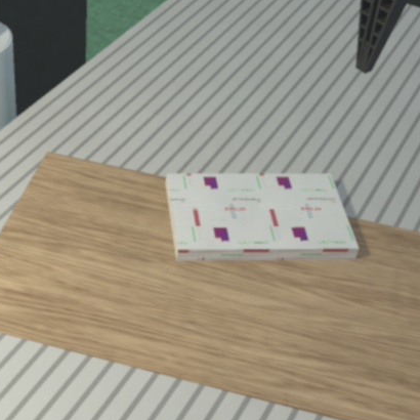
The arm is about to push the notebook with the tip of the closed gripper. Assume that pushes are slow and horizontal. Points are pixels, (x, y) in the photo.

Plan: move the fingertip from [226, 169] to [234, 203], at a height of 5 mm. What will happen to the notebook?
It slides, and turns counterclockwise by about 15° (seen from above).
